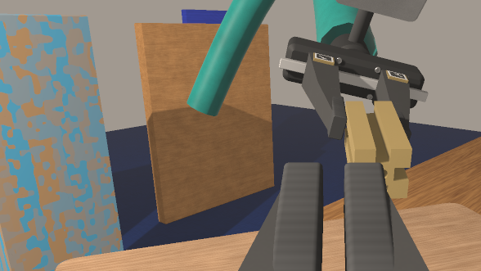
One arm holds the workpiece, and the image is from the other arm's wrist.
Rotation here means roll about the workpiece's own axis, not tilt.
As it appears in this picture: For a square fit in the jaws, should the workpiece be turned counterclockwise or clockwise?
Clockwise
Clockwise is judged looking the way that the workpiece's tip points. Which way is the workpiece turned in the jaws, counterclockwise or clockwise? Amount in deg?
Clockwise, 13°
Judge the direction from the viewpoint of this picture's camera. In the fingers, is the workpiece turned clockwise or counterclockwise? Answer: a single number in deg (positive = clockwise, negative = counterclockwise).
-13
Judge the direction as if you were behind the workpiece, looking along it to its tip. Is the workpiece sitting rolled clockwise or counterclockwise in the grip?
Clockwise
